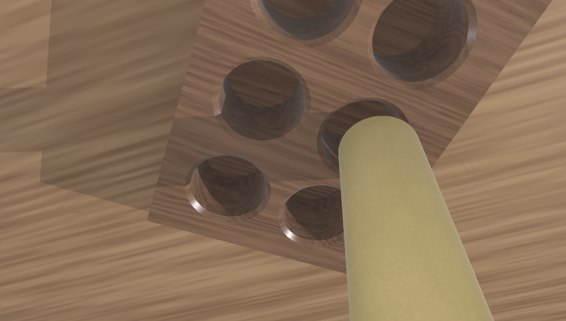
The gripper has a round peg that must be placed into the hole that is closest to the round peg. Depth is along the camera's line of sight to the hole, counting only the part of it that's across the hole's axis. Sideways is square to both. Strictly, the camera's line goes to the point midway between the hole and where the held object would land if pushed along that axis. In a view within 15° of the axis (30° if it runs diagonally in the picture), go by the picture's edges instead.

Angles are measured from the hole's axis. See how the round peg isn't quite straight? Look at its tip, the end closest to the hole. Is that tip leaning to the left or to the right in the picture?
Right
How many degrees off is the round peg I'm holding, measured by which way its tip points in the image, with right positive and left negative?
5°
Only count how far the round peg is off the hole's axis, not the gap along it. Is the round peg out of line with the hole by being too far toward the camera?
No
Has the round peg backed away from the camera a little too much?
Yes
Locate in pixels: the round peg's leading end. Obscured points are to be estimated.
(377, 148)
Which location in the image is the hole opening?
(363, 140)
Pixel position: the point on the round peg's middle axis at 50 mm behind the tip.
(399, 241)
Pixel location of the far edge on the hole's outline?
(375, 171)
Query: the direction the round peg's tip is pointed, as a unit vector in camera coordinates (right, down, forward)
[0.08, -0.55, 0.83]
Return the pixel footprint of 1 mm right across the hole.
2.6
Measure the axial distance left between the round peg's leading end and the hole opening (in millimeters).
2.4 mm
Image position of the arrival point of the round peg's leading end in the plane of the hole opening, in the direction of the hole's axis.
(376, 145)
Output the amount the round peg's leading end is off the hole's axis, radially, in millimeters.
6.1 mm
